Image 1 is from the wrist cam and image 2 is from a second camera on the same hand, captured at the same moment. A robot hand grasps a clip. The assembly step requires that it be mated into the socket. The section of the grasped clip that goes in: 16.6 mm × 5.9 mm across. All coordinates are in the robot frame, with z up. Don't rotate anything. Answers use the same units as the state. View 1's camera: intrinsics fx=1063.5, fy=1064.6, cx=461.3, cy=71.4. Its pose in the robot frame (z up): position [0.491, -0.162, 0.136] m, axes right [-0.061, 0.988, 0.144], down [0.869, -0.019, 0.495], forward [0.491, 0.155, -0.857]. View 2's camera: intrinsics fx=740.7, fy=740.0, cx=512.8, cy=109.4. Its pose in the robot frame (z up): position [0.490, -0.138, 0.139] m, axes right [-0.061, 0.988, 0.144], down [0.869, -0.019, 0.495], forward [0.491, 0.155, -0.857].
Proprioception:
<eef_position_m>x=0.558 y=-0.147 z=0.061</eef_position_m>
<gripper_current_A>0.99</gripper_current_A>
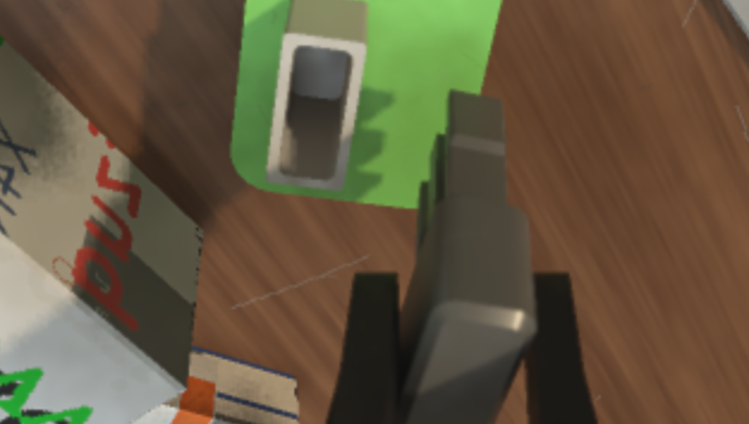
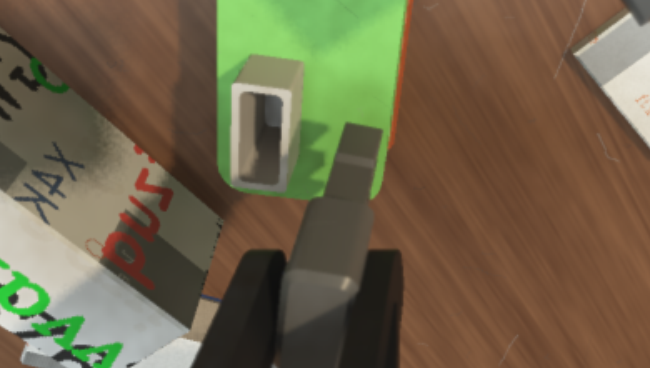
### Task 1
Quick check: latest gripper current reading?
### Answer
0.99 A
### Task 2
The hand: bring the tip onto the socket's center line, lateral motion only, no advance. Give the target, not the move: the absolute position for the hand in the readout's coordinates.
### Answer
x=0.557 y=-0.163 z=0.060
